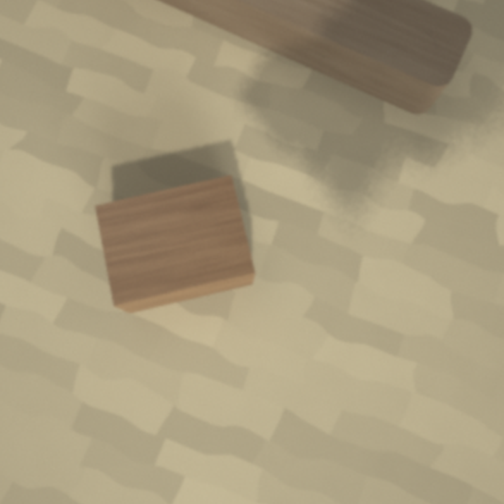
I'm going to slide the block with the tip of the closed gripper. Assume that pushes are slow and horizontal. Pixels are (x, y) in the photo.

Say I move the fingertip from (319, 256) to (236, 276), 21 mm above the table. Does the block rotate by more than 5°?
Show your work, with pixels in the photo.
In the photo, it goes mostly left.
The center of mass is at (178, 247). Projected to the push's height, it's at (175, 241).
The push's line passes below the center of mass.
Pushing left, below the center of mass, turns it clockwise.
Answer: Yes.
